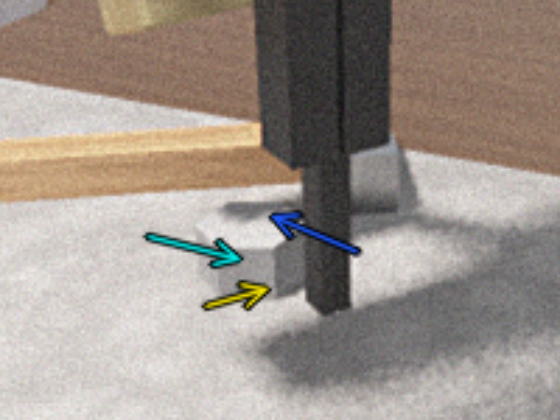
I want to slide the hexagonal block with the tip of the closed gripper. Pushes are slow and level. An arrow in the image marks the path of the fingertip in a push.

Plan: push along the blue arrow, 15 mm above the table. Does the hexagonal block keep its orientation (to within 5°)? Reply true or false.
false
